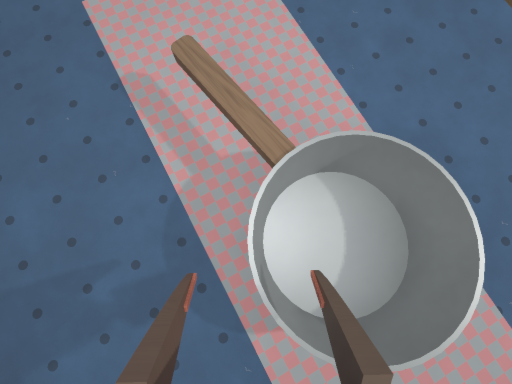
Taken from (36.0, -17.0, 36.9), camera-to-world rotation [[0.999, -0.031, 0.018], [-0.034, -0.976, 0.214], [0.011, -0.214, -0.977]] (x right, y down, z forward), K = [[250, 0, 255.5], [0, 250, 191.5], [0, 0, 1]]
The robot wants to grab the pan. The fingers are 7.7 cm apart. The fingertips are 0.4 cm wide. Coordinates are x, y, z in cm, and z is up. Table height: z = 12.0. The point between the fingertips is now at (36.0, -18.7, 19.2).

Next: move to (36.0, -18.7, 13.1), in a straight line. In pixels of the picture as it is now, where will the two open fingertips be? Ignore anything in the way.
(211, 267) and (295, 265)

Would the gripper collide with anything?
Yes.
